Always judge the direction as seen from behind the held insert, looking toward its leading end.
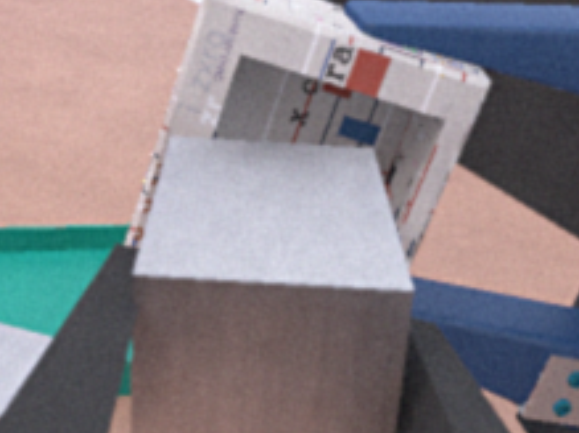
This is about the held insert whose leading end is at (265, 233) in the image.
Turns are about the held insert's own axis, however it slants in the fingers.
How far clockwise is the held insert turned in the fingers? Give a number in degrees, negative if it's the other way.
-12
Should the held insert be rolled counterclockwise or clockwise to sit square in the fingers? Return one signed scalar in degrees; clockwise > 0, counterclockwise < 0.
+12
